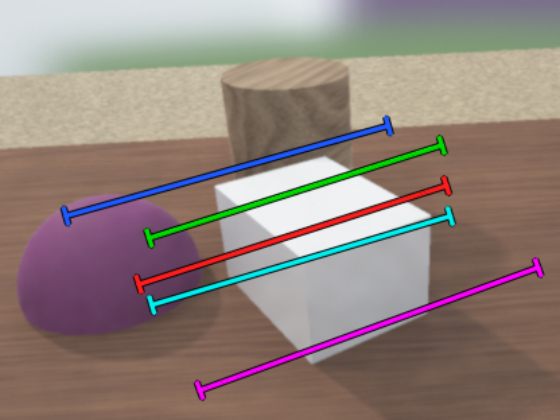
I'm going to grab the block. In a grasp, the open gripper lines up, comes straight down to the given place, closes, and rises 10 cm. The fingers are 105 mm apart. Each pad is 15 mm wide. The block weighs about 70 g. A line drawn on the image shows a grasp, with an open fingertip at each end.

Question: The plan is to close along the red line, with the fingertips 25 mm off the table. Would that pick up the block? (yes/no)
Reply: yes
